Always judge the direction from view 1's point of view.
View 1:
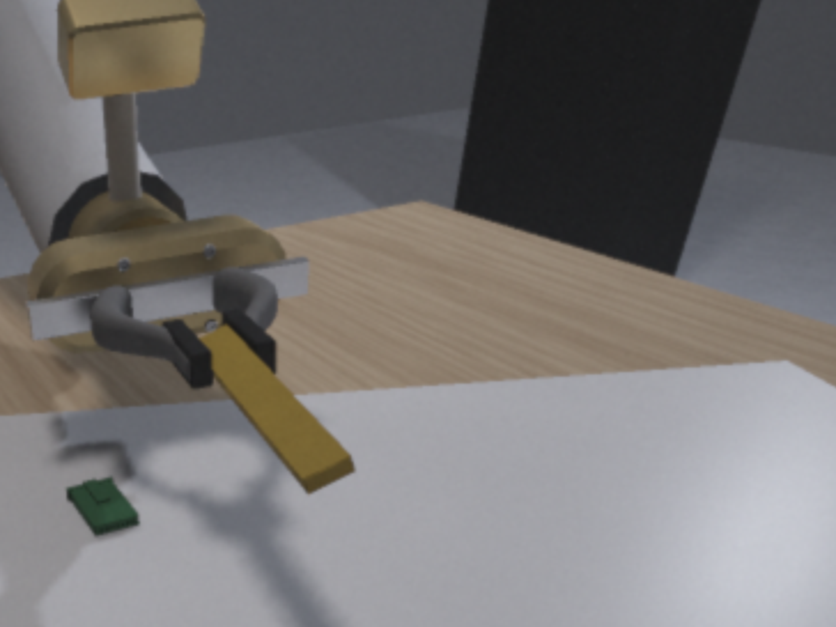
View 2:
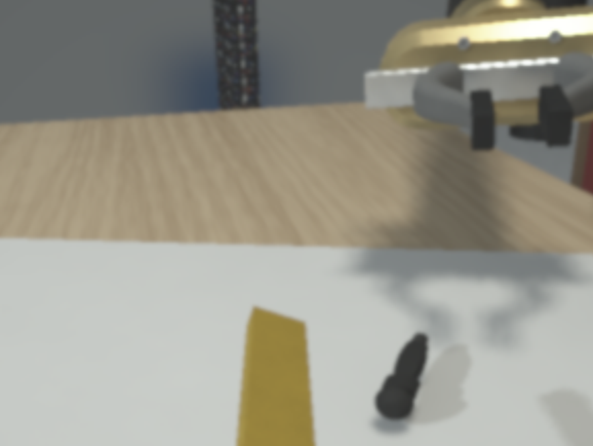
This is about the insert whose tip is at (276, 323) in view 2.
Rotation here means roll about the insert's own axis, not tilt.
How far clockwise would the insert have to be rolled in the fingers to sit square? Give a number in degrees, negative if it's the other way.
19
